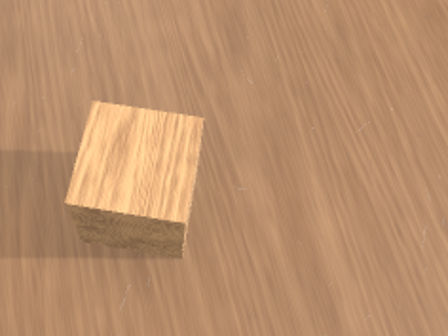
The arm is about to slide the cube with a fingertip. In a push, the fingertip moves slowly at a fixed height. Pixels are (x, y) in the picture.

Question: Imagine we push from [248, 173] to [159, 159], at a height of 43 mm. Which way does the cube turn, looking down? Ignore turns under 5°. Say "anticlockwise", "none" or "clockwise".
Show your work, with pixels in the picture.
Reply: In the picture, it goes mostly left.
The center of mass is at [139, 183]. Projected to the push's height, it's at [138, 173].
The push's line passes above the center of mass.
Pushing left, above the center of mass, turns it counterclockwise.
Answer: anticlockwise
